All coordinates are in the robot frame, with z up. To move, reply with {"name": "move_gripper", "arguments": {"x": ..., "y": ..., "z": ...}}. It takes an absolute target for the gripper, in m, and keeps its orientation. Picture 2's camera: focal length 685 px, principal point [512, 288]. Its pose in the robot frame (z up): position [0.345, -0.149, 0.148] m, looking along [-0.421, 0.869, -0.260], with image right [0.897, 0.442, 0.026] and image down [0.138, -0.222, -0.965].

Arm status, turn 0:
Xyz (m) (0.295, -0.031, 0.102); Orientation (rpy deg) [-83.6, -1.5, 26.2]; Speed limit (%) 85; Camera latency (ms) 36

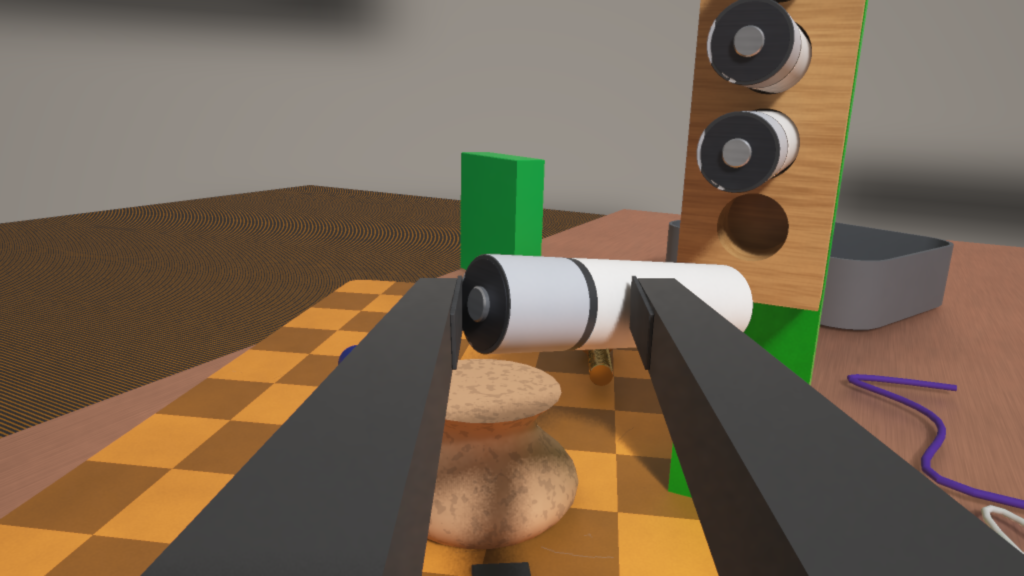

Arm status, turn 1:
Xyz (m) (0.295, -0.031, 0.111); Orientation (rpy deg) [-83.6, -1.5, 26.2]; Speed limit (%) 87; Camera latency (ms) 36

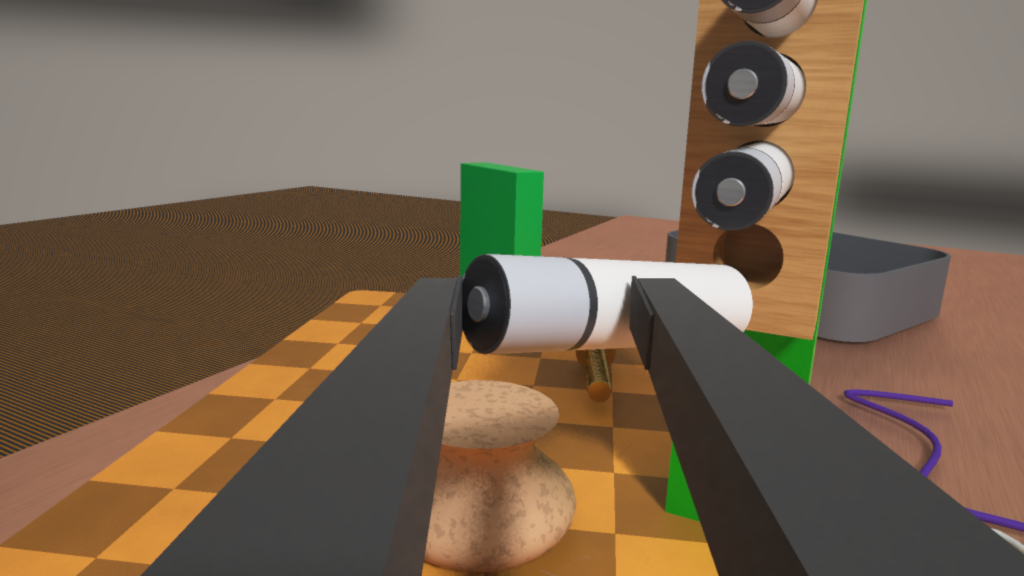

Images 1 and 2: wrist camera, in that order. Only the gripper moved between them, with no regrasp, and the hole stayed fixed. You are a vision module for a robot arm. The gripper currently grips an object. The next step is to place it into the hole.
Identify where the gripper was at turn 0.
(0.295, -0.031, 0.102)

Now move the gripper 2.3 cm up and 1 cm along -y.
{"name": "move_gripper", "arguments": {"x": 0.295, "y": -0.041, "z": 0.134}}
